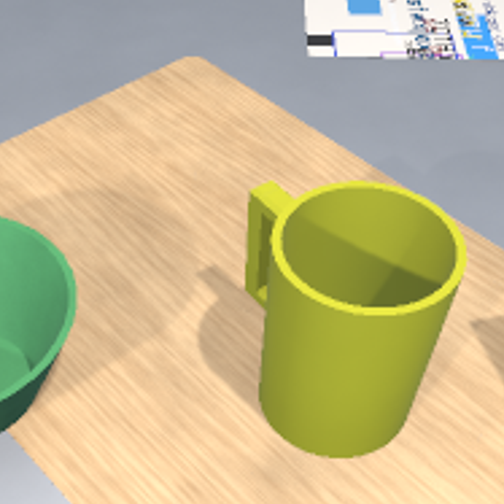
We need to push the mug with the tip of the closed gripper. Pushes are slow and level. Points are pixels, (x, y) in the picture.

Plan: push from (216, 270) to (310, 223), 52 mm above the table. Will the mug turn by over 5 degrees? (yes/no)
yes
